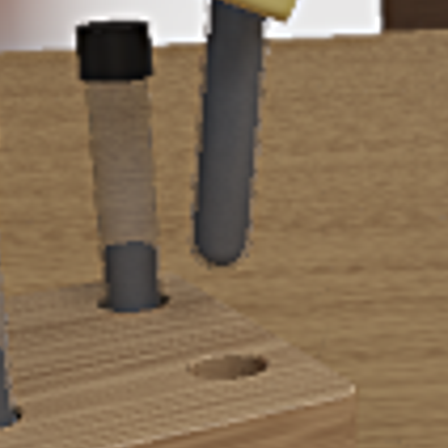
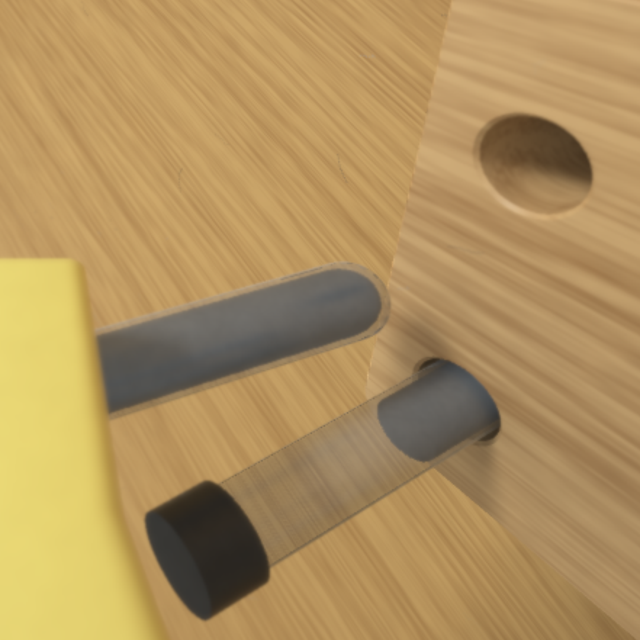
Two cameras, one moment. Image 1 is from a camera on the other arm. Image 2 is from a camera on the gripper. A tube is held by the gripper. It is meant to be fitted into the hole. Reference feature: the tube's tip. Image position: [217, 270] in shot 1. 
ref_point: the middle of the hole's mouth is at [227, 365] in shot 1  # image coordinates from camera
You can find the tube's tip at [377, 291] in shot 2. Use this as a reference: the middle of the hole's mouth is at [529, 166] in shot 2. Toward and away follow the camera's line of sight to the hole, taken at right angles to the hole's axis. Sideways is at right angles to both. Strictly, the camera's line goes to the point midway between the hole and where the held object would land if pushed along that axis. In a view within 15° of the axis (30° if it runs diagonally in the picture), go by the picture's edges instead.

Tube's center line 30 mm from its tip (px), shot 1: [235, 42]
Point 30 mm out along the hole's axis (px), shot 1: [213, 122]
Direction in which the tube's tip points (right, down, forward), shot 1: [-0.09, 0.94, 0.33]
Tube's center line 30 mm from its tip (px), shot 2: [125, 367]
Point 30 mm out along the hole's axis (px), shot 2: [269, 288]
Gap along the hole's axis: 7 mm
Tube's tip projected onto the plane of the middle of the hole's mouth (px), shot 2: [421, 269]
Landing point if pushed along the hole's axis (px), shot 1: [220, 318]
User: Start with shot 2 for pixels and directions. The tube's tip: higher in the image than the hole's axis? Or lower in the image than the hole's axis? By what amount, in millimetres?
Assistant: Lower, 4 mm
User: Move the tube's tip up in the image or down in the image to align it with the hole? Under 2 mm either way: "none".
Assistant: Up
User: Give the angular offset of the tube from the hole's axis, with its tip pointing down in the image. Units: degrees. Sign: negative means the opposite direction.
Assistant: +7.6
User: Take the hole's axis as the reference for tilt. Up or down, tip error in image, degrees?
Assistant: Down 7.6°
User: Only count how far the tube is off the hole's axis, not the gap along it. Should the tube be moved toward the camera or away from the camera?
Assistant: toward the camera
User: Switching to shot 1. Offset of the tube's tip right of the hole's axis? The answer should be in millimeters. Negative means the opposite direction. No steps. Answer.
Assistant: 0
